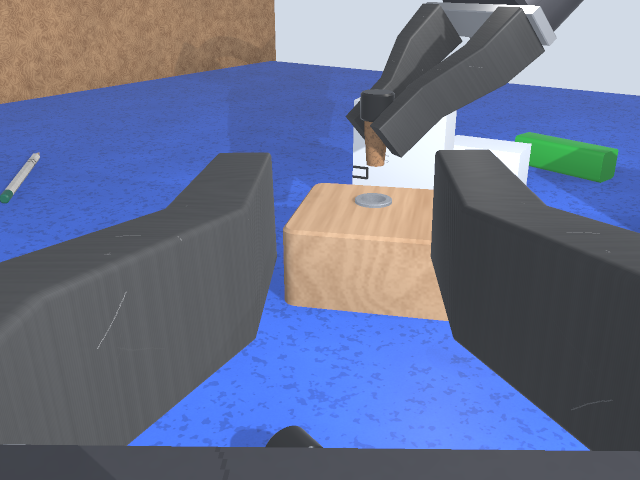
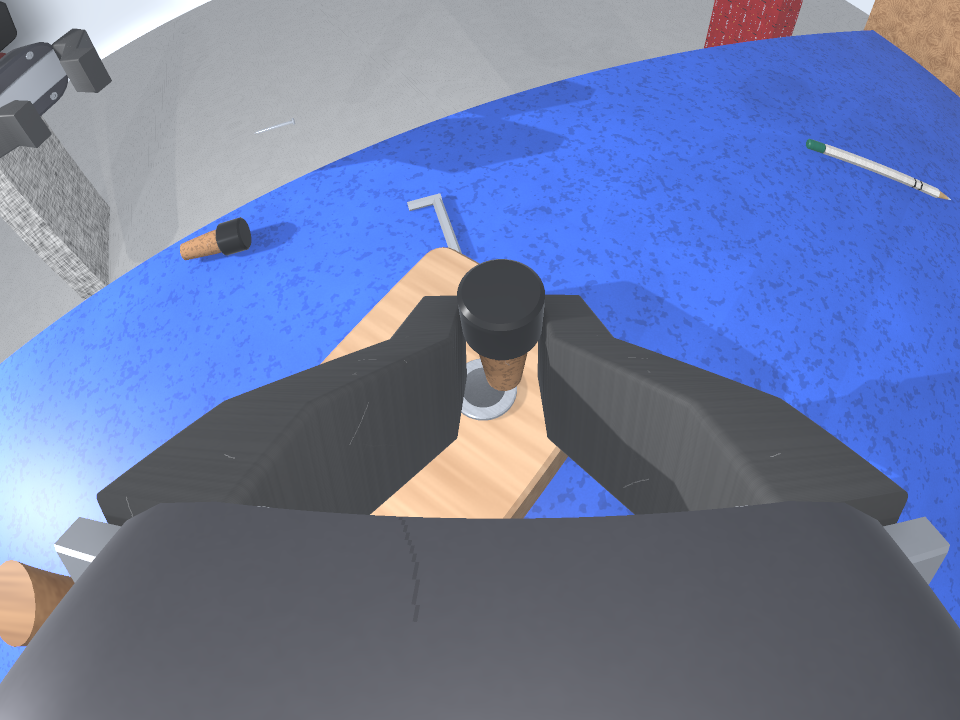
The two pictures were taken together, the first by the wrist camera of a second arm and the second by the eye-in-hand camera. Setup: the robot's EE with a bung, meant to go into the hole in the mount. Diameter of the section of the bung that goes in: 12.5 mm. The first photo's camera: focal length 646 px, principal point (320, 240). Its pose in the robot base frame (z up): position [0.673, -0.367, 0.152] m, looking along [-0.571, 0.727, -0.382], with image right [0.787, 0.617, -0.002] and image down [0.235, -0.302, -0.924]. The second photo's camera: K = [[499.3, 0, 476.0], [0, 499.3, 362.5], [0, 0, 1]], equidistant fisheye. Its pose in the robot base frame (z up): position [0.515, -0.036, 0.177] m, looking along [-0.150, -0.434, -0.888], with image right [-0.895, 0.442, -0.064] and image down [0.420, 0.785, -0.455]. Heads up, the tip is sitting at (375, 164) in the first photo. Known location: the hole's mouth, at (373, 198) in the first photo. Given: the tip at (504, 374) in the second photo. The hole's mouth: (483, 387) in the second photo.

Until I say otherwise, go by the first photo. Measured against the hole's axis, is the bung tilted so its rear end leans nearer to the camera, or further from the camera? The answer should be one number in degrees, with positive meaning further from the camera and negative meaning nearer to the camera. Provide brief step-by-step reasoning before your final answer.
If it were straight, the bung would be seen about 74° from end-on
It's seen about 74° from end-on
Its rear end leans 74 - 74 = 0°
Answer: 0
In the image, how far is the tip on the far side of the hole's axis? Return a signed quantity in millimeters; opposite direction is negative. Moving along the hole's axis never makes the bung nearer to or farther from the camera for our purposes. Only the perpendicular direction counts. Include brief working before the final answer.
The first photo: tip at (375, 164), hole at (373, 198)
The second photo: tip at (504, 374), hole at (483, 387)
Let g be the gap along the axis, d the offset away from the first photo's camera, and s the offset to the right in the first photo
s ≈ 0.4 mm
In the first photo it looks 18.2 mm out along the axis: 0.95 g + 0.32 d = 18.2
In the second photo it looks 5.7 mm across the axis (right is positive): 0.8 d - 0.6 s = 5.7
Solving: g = 16.7 mm, d = 7.4 mm
Answer: 7.4
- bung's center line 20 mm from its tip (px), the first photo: (376, 126)
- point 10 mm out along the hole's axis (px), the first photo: (374, 180)
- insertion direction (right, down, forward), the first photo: [0.00, 0.92, 0.38]
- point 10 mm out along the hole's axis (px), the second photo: (481, 372)
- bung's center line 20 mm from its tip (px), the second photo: (502, 336)
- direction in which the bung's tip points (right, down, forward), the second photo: [0.06, 0.45, 0.89]
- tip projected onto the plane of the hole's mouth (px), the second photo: (504, 399)
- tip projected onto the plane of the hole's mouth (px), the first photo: (374, 194)
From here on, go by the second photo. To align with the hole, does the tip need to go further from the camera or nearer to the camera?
further
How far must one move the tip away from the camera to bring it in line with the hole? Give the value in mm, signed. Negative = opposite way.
4.5
